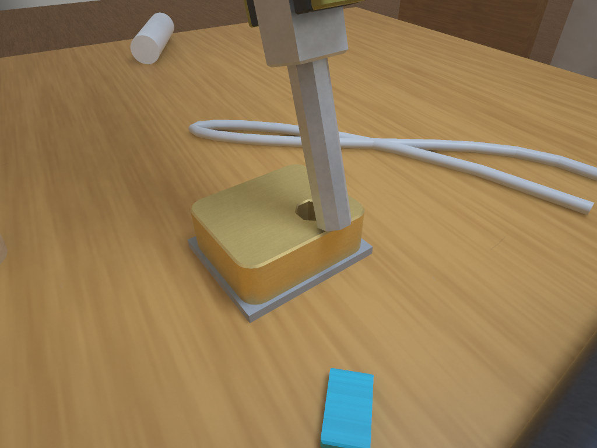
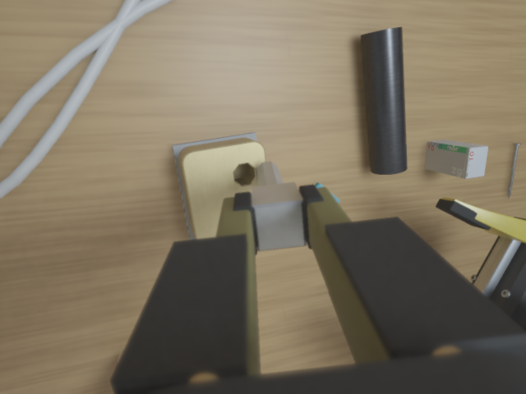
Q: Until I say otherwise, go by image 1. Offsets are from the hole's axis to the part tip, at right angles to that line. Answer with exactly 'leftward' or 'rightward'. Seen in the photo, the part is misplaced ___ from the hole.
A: rightward

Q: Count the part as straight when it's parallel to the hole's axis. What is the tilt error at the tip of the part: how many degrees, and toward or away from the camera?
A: 13° toward the camera

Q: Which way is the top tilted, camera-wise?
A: Away from the camera.

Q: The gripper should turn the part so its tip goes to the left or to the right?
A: So the tip goes to the left.

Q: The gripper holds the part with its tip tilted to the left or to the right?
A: The tip is tilted to the right.

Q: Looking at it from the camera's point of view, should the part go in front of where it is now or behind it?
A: behind
